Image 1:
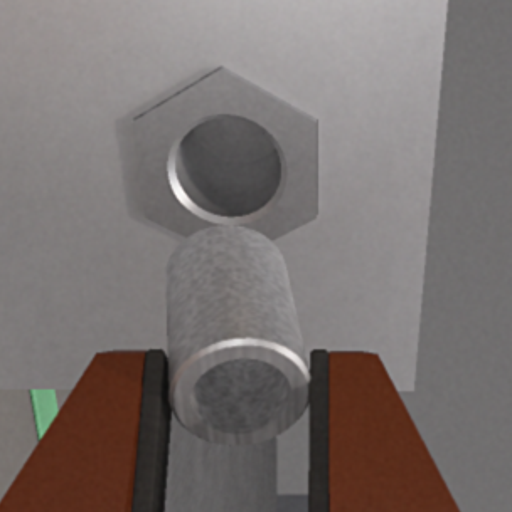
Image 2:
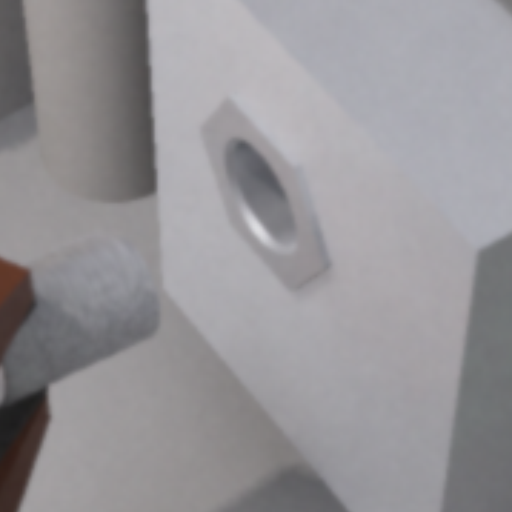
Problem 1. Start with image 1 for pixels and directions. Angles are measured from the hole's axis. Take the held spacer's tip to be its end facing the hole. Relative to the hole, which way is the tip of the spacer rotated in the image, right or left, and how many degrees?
Left, 9 degrees

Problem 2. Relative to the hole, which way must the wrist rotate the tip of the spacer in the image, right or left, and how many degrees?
Right, 9 degrees

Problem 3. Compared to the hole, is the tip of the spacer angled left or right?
Left.

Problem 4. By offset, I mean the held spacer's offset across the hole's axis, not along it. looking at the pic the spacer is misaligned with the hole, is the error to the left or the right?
to the right

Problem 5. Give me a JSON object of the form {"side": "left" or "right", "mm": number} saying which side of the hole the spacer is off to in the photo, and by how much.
{"side": "right", "mm": 2.4}

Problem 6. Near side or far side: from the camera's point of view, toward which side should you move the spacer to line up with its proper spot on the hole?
Near side

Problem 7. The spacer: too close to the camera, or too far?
Too far

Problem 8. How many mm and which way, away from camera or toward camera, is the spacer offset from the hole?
3.3 mm away from the camera.
